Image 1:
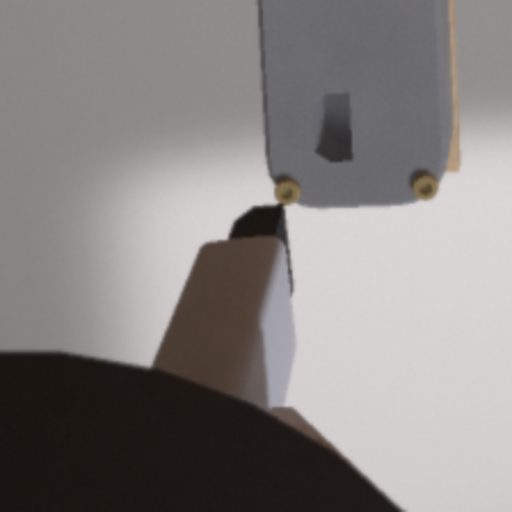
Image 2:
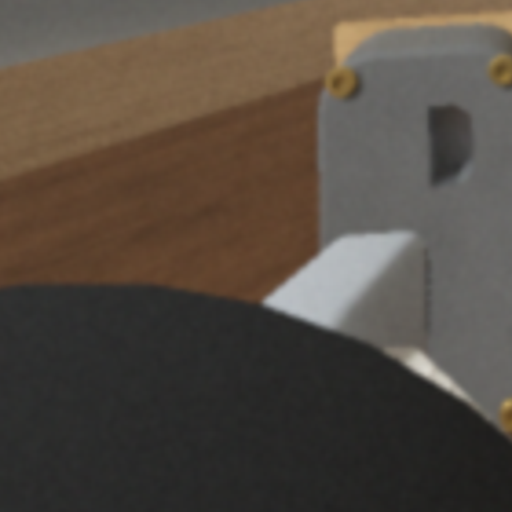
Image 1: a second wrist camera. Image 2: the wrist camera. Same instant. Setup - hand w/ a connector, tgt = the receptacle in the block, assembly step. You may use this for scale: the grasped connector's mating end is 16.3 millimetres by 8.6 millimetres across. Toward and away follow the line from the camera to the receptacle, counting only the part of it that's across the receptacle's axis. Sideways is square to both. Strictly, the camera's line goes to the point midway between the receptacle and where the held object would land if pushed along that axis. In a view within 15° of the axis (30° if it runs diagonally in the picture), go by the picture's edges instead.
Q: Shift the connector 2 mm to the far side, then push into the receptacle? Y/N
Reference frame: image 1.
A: No. Swing the connector's back end 9° left and 6° to the near side, pivoting on its tip. Then make that move, and guide it straight in.
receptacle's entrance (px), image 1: (332, 127)
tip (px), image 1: (263, 247)
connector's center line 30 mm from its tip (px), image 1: (222, 384)
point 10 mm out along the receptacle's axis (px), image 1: (323, 142)
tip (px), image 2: (400, 292)
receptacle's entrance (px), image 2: (451, 145)
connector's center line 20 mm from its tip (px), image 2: (364, 338)
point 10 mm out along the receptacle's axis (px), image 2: (446, 161)
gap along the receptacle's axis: 63 mm
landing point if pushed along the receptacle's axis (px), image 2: (445, 151)
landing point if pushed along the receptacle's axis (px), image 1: (337, 123)
